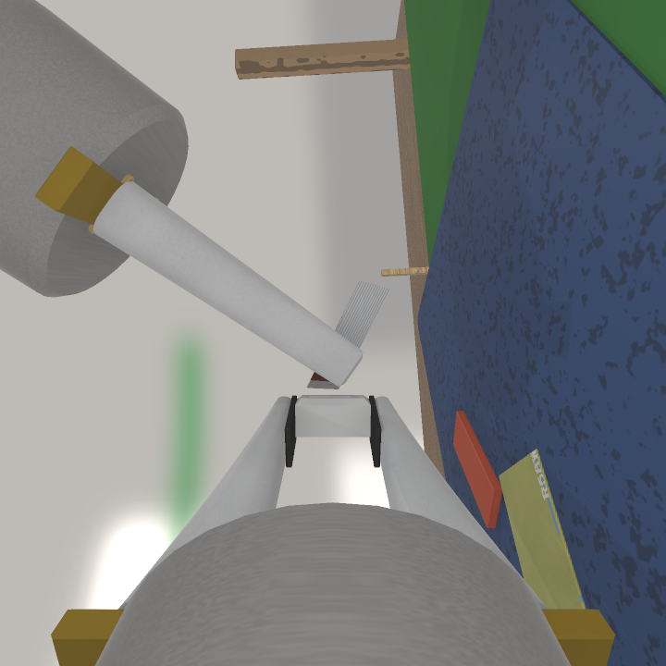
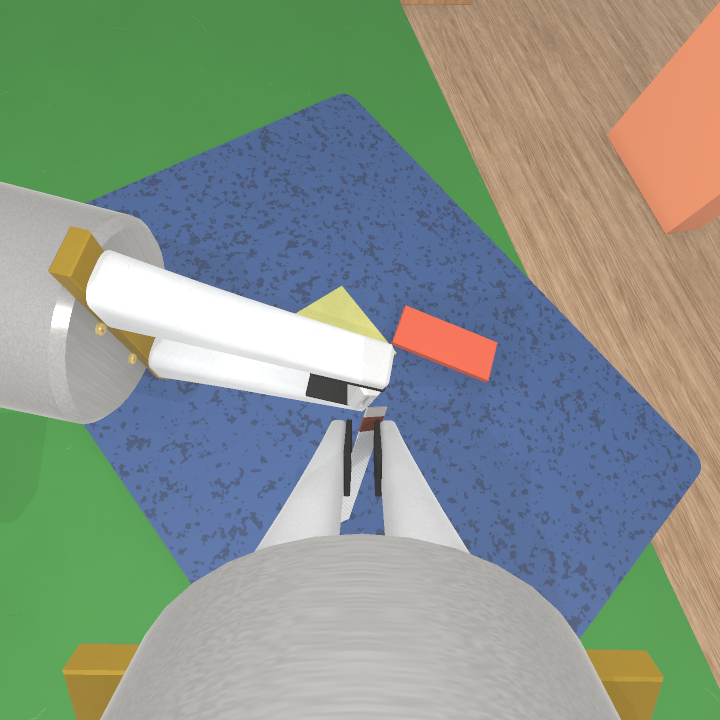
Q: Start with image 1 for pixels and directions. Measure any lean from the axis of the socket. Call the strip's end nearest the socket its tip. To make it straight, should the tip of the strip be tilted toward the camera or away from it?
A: The tip should be tilted 15.7° toward the camera.
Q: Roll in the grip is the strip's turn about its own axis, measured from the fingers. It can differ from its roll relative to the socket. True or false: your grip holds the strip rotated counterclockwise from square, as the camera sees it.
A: True
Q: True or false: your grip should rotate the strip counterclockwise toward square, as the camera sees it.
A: False
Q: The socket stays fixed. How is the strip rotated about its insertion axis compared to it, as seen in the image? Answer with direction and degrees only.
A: counterclockwise 36.1 degrees
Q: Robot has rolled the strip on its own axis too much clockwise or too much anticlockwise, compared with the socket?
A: anticlockwise
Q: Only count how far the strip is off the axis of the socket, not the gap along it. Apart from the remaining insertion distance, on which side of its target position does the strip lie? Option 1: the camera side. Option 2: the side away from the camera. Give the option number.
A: 2
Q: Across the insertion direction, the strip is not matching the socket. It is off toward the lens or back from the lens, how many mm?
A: Back from the lens, 4.7 mm.
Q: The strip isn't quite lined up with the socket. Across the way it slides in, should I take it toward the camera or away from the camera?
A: toward
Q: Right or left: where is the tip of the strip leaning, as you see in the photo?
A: left
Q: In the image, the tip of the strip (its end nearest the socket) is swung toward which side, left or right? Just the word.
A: left
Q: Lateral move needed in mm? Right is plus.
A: 2.8 mm
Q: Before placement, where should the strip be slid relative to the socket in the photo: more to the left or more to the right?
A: It should be slid more to the right.
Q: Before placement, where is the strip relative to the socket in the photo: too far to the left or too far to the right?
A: It's too far to the left.
